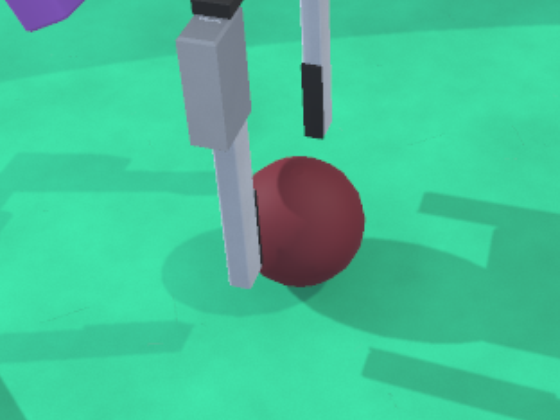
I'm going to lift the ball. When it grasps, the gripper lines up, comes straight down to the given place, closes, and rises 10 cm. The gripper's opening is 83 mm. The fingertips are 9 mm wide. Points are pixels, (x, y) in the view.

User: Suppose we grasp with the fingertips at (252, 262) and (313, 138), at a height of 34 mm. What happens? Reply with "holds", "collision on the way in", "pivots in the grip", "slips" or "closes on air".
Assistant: holds
